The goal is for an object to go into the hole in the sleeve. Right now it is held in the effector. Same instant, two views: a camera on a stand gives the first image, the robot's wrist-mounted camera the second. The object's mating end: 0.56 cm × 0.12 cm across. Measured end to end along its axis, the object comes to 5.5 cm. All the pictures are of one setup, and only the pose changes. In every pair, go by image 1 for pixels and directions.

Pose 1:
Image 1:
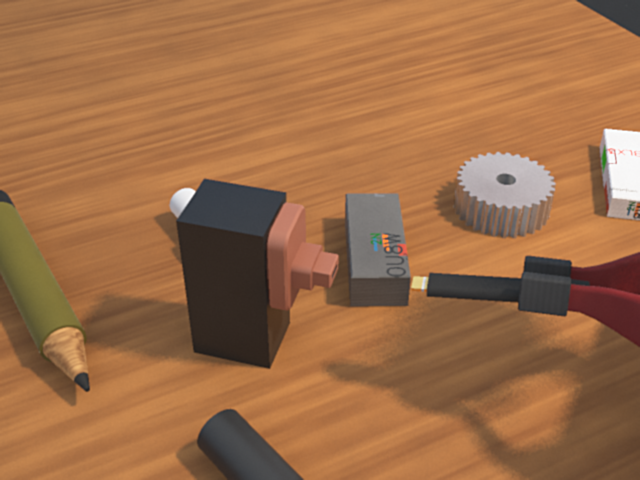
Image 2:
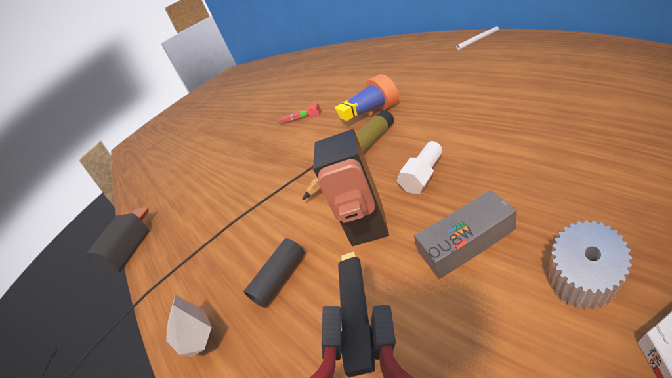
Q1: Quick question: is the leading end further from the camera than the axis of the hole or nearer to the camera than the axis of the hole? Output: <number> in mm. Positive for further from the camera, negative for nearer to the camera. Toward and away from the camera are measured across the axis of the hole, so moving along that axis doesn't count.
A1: -3.7

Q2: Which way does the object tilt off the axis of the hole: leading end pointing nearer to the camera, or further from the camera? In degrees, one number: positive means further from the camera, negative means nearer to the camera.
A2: 2.3

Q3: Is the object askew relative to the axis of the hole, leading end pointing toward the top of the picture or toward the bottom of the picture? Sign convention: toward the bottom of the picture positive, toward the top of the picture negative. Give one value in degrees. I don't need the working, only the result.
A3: 7.0

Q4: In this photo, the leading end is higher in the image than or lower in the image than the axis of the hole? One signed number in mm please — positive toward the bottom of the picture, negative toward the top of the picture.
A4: -0.8

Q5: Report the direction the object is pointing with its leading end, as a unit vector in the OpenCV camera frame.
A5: [-0.97, -0.05, 0.25]

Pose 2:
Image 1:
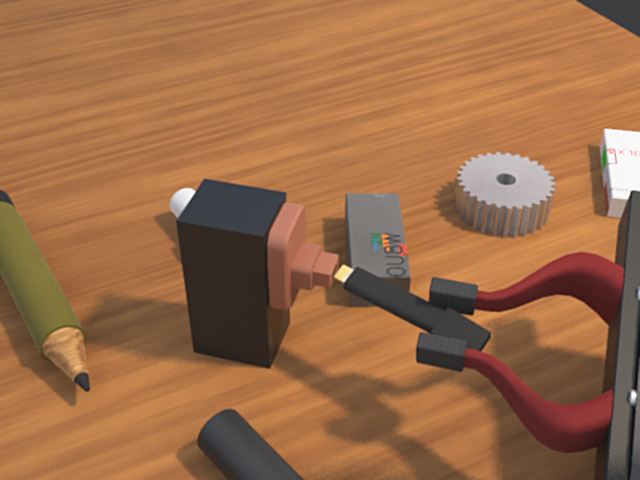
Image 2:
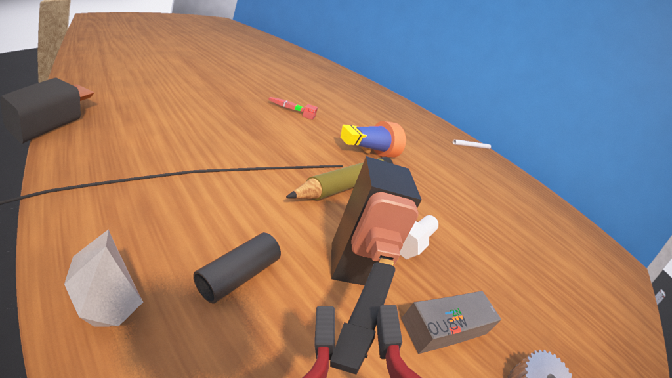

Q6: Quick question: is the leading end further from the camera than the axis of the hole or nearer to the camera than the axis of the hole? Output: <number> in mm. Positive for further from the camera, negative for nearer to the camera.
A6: 0.1

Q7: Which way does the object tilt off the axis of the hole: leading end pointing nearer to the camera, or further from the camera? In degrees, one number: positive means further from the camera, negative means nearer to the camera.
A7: 15.8

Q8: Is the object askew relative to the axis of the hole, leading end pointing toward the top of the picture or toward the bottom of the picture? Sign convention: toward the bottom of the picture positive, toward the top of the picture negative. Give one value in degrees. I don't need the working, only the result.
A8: -14.6

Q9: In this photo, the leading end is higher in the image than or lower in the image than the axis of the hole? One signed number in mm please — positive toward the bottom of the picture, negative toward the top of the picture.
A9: -0.2

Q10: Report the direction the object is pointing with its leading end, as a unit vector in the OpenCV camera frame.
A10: [-0.80, -0.39, 0.46]

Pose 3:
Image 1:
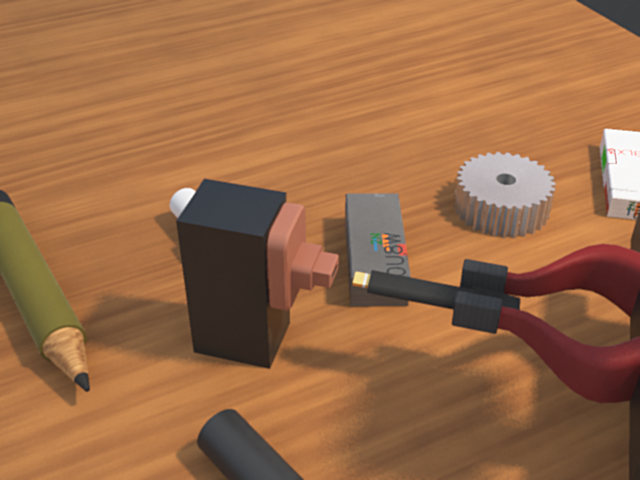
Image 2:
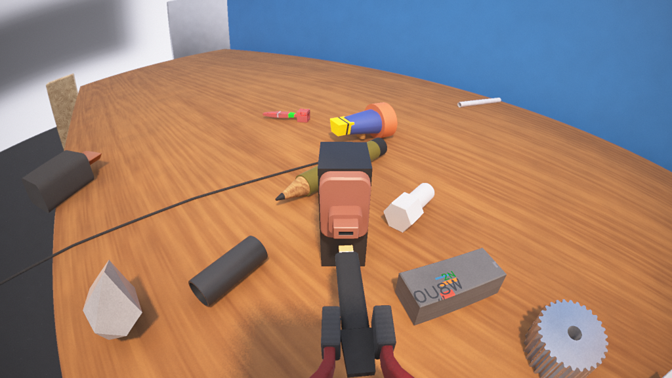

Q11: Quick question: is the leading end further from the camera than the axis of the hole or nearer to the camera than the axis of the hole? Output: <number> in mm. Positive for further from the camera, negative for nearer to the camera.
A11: 0.6

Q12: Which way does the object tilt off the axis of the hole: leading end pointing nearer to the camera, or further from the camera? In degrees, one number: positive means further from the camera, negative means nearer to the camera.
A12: -5.5

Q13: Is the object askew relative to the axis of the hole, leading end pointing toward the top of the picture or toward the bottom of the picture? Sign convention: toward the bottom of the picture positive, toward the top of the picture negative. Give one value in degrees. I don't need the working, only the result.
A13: -0.3

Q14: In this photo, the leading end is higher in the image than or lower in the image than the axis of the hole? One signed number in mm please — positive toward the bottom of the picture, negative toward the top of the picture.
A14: 1.1

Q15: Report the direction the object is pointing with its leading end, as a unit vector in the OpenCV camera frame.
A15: [-0.98, -0.18, 0.12]

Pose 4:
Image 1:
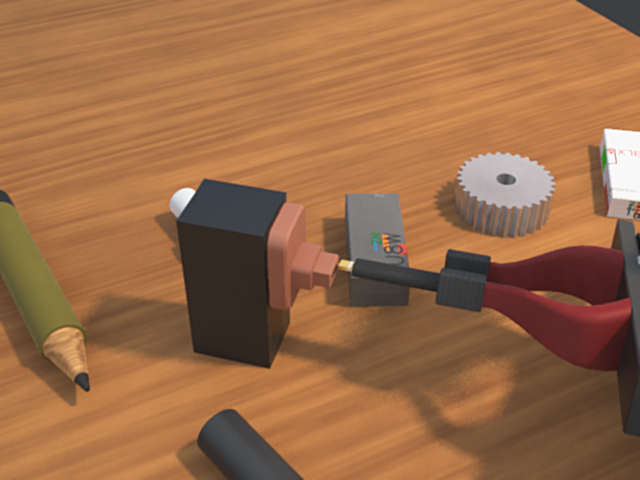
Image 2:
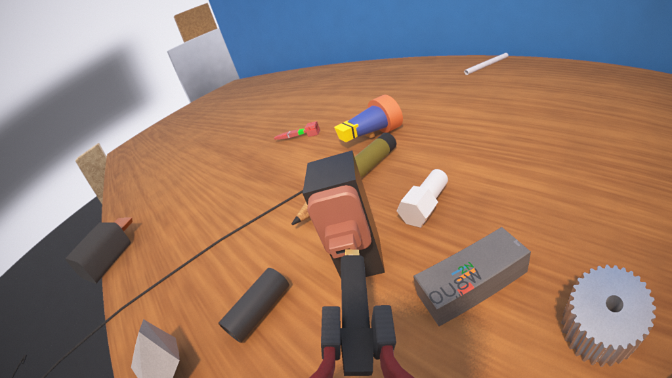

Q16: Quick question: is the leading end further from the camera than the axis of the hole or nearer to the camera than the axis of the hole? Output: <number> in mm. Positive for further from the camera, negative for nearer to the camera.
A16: 2.7

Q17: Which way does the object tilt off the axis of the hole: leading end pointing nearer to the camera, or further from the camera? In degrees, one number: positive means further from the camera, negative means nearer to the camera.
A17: 0.0

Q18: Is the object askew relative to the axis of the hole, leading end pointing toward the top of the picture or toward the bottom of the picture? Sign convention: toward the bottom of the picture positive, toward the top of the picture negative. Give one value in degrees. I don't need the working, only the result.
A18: 0.0

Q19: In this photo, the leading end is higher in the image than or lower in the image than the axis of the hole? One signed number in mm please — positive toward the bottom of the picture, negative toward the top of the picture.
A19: -2.6

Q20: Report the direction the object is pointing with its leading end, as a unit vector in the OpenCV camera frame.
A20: [-0.96, -0.17, 0.21]
